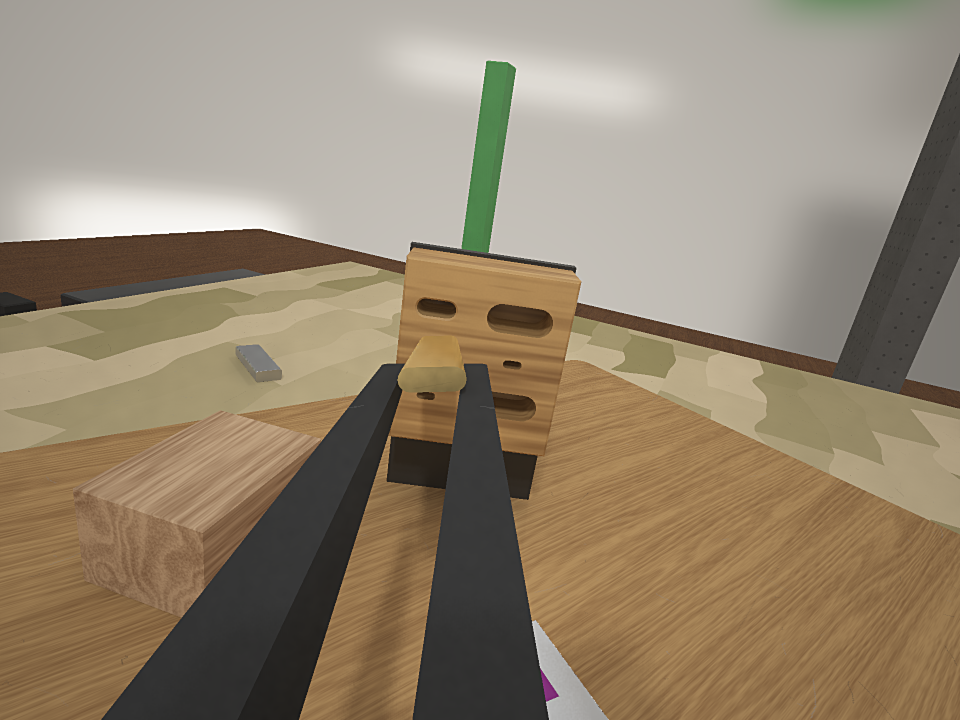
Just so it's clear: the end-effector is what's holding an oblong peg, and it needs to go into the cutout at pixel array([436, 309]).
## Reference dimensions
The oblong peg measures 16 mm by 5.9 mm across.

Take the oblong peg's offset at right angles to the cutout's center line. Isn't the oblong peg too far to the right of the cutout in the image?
Yes
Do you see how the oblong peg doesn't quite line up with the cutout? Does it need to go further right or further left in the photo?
It needs to go further left.
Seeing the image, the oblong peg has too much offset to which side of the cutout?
The right
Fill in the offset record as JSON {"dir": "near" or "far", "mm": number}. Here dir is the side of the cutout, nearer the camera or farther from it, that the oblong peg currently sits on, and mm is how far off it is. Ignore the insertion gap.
{"dir": "far", "mm": 5.9}
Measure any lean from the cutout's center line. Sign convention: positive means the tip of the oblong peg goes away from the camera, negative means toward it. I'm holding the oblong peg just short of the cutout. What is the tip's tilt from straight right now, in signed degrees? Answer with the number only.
14
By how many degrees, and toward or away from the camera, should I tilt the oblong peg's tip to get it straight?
14 degrees, toward the camera.
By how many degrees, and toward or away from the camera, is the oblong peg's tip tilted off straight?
14 degrees, away from the camera.
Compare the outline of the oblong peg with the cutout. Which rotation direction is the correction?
Clockwise
